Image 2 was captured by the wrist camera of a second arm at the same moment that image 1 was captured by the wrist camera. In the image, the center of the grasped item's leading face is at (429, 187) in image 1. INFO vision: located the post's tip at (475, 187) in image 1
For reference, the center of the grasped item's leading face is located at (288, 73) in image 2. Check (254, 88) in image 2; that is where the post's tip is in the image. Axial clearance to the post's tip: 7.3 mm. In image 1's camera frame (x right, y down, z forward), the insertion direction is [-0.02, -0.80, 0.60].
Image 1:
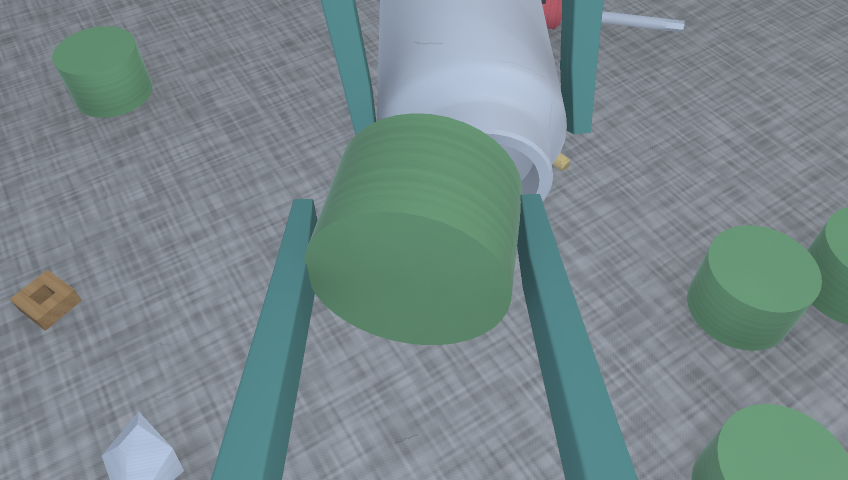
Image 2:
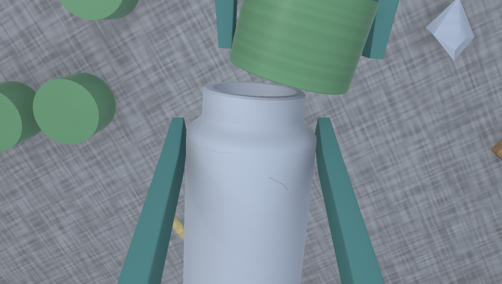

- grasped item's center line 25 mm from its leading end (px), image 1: (409, 273)
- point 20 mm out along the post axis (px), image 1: (481, 254)
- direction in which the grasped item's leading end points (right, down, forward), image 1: [0.17, -0.74, 0.66]
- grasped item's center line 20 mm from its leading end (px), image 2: (306, 12)
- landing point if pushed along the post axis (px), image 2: (286, 94)
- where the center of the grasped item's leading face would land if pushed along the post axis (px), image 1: (429, 163)
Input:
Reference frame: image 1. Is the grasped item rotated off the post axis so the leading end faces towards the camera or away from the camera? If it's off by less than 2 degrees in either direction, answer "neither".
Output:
away
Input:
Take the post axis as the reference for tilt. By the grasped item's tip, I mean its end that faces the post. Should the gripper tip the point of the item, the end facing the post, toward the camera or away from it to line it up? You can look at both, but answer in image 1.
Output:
Toward the camera
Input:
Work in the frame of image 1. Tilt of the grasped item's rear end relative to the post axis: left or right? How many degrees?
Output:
left, 11 degrees
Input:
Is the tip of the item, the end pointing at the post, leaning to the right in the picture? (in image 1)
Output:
Yes
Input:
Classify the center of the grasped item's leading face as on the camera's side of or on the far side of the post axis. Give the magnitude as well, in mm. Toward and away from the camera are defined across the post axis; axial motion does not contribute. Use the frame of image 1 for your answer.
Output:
camera's side, 9.4 mm
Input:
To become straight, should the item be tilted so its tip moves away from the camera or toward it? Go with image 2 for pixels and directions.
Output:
It should be tilted so its tip moves toward the camera.
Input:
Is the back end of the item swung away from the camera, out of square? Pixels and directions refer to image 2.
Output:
No
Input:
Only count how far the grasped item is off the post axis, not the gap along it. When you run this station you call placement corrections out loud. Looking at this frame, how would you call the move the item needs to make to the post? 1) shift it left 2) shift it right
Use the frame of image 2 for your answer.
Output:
1
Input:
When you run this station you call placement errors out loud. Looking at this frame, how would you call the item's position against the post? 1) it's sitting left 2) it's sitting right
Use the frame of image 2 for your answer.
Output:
2
